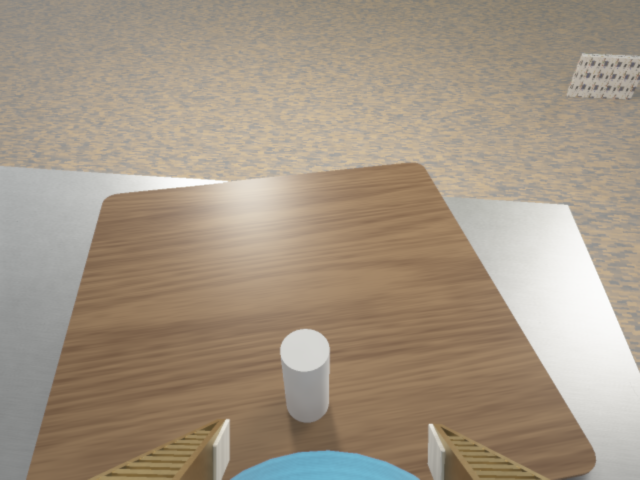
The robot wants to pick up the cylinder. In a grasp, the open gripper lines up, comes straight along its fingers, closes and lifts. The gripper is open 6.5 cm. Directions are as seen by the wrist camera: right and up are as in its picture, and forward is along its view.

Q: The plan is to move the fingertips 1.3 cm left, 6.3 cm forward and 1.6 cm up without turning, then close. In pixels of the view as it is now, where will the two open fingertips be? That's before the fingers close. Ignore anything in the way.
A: (229, 346) and (368, 348)

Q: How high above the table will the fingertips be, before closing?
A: 5.6 cm

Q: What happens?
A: It slips out of the fingers as they lift.

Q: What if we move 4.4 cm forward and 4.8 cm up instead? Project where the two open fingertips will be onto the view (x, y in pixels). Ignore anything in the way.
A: (250, 282) and (403, 284)

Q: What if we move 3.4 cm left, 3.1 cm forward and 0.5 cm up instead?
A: (159, 391) and (322, 395)

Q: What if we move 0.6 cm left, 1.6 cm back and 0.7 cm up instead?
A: (198, 440) and (420, 445)
